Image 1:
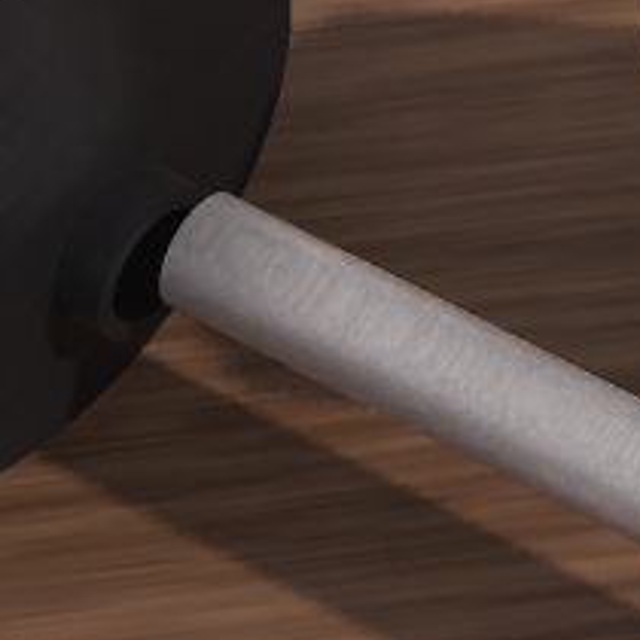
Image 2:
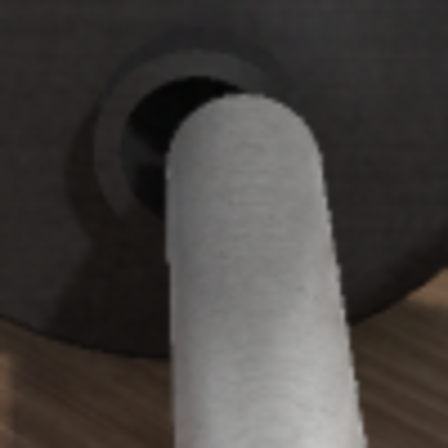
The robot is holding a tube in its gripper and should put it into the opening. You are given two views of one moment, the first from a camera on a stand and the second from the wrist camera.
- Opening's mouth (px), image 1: (157, 265)
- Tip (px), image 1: (198, 249)
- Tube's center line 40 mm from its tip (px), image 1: (606, 454)
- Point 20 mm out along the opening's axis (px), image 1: (350, 378)
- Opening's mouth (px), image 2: (199, 154)
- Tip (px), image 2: (243, 170)
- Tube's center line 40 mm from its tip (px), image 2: (267, 426)
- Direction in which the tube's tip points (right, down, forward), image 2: [-0.06, -0.55, 0.84]
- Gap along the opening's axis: 1.7 mm
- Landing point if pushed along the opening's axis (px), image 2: (244, 160)
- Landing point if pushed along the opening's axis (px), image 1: (182, 239)

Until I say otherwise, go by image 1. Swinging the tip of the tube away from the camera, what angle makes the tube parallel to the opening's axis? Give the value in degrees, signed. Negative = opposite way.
1

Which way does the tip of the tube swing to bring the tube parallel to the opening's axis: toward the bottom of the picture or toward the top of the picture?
Up

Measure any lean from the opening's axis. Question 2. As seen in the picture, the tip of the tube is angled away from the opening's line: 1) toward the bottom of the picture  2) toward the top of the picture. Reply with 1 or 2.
1

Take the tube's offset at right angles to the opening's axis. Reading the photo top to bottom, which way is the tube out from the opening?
Toward the top

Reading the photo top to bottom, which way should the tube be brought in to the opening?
Toward the bottom

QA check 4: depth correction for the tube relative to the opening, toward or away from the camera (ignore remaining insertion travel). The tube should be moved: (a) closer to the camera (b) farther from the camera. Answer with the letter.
a

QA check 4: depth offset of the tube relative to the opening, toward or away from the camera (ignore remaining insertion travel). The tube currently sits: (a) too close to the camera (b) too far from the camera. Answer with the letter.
b

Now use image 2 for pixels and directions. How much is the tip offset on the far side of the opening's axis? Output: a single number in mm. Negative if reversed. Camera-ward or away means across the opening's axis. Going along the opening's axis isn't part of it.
0.1

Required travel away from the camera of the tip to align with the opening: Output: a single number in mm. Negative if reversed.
-0.1
